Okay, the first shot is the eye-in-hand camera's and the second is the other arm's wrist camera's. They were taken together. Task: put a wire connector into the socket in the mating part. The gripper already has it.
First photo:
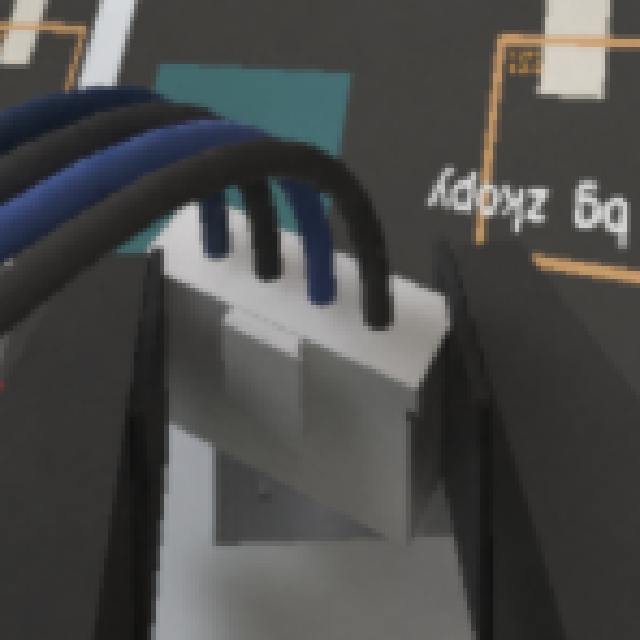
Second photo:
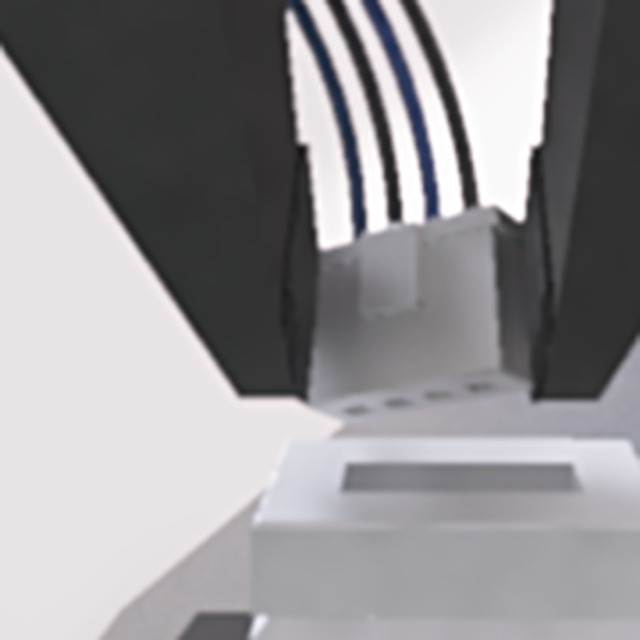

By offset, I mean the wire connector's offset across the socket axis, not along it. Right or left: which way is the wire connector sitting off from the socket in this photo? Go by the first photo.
left
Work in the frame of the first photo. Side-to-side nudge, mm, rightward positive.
3.7 mm
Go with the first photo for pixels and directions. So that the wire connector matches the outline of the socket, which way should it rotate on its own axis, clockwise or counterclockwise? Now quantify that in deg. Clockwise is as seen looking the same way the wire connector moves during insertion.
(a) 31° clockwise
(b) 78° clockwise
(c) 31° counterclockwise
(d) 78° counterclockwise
c
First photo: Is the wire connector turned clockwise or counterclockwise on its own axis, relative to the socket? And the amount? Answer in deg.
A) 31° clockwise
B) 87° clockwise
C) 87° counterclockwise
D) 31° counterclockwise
A
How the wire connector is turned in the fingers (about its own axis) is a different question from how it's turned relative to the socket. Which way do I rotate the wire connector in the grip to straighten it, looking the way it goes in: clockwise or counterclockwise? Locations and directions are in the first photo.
counterclockwise
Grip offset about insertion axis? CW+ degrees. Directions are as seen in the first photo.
+31°
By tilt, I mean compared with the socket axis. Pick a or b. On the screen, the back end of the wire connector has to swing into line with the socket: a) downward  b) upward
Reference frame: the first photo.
a
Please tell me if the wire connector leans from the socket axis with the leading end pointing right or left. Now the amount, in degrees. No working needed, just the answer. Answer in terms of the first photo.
Right, 2°
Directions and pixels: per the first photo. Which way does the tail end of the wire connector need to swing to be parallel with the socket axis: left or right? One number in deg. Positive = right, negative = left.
2
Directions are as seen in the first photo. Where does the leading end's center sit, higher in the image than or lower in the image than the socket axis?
Higher
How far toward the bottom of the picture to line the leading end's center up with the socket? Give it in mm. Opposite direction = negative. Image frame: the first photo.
1.5
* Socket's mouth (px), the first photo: (349,480)
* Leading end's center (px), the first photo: (301,443)
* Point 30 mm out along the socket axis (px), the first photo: (373,402)
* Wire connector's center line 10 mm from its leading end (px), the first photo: (297,332)
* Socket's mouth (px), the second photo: (460,476)
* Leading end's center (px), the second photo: (417,399)
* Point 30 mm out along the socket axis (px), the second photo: (459,120)
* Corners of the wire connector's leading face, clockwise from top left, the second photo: (302,409), (500,370), (536,389), (346,424)
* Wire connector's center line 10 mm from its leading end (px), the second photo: (415,286)
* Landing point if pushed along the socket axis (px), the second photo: (417,469)
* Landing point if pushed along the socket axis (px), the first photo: (299,456)
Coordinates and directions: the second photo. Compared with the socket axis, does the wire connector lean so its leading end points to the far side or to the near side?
Near side
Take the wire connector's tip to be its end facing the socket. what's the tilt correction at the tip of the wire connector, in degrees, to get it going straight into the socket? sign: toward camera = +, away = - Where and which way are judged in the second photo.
-31°
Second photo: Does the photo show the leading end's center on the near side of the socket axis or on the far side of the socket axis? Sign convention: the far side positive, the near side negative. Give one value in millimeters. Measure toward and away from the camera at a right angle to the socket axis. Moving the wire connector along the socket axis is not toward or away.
1.6
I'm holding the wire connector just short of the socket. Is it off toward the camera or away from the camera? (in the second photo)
It's off away from the camera.
